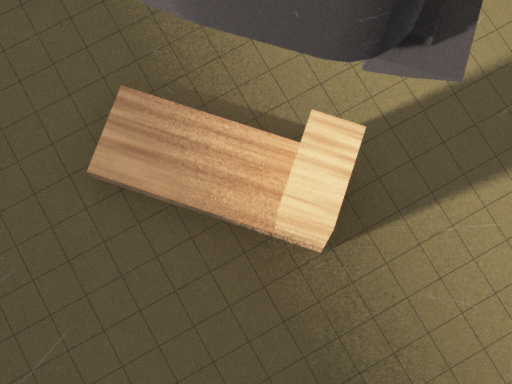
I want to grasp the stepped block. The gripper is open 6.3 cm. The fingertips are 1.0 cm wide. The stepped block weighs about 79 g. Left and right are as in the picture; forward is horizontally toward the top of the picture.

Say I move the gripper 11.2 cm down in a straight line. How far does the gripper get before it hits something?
About 6.3 cm
